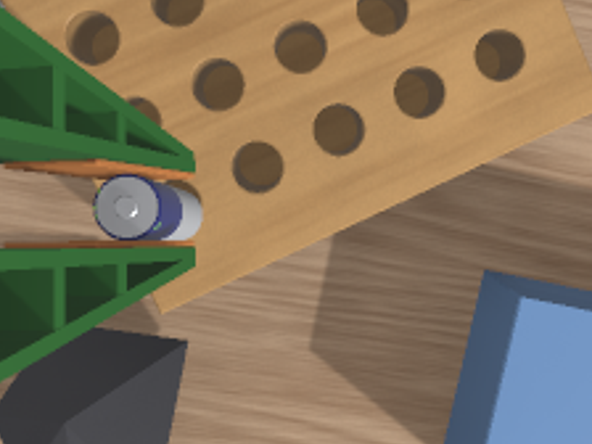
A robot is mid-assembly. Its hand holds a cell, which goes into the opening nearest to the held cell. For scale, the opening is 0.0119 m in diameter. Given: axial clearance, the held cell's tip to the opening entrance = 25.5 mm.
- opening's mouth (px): [174, 205]
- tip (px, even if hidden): [176, 215]
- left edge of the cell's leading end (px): [151, 215]
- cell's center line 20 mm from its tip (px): [157, 212]
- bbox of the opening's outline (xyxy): [148, 179, 200, 230]
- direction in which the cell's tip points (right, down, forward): [-0.06, 0.01, 1.00]
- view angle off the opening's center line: 9°
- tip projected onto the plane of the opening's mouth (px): [192, 204]
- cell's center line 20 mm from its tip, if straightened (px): [161, 225]
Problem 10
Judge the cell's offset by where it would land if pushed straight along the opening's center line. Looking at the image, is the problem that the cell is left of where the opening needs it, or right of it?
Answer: It's right of it.
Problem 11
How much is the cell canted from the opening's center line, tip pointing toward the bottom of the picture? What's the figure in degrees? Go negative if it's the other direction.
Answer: 7
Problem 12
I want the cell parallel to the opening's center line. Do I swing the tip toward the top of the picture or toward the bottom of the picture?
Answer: up
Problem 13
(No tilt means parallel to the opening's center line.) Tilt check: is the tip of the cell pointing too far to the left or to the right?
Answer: right
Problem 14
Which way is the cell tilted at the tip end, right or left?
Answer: Right
